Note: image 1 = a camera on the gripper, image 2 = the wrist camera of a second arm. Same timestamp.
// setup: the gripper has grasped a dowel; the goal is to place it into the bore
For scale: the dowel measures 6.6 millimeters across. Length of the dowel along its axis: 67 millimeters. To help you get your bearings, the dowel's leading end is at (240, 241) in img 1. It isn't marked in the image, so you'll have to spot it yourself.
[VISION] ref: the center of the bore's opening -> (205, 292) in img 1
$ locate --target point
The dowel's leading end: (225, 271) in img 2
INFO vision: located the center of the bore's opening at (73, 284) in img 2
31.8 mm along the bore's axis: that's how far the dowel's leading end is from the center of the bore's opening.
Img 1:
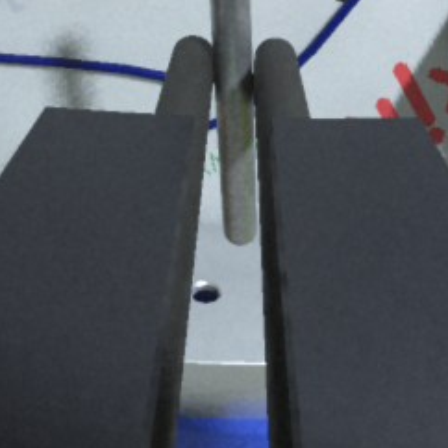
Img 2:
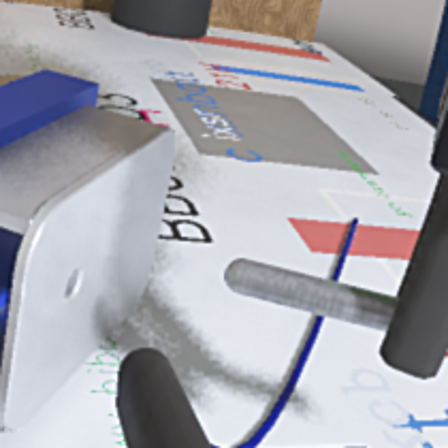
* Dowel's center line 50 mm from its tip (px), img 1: (230, 4)
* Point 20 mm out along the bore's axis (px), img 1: (206, 230)
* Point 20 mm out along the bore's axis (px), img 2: (161, 317)
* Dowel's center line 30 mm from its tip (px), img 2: (384, 312)
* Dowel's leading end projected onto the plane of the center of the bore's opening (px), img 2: (70, 218)
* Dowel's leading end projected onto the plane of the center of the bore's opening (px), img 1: (235, 346)

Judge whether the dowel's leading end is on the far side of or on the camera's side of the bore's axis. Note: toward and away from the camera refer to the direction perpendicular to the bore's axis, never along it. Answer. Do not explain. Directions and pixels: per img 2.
Camera's side

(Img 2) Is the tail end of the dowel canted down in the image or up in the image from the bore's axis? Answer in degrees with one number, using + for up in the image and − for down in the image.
+4.8

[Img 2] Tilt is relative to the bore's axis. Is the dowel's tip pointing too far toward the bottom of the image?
Yes

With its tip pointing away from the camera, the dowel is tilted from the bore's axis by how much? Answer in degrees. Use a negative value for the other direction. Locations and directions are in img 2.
-1.6

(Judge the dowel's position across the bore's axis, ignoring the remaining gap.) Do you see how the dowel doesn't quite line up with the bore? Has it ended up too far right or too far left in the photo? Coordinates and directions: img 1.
It's ended up too far right.
